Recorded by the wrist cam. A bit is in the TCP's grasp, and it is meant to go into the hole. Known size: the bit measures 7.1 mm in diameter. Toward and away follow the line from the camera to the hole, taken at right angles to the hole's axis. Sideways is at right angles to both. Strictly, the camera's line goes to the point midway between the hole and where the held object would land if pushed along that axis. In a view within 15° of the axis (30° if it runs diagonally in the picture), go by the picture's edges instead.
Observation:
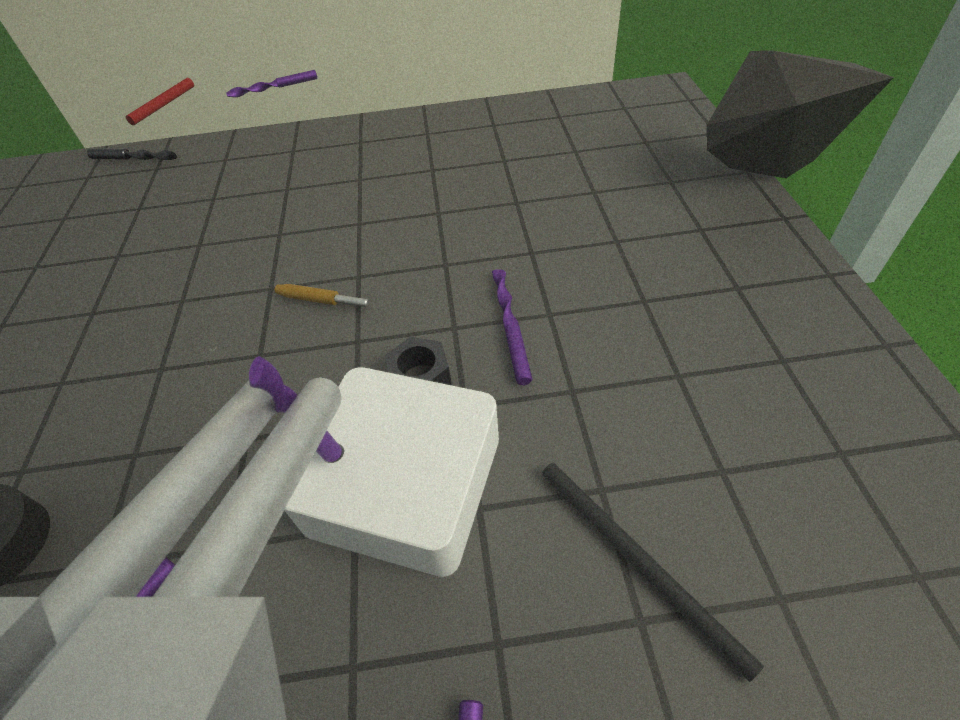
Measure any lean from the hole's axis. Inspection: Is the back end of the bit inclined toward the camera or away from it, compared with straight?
The back end is inclined 14° toward the camera.
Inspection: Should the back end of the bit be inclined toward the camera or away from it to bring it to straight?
The back end should be inclined 14° away from the camera.
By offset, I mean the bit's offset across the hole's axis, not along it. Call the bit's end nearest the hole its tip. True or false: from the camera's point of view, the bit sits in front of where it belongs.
True
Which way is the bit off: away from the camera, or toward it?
toward
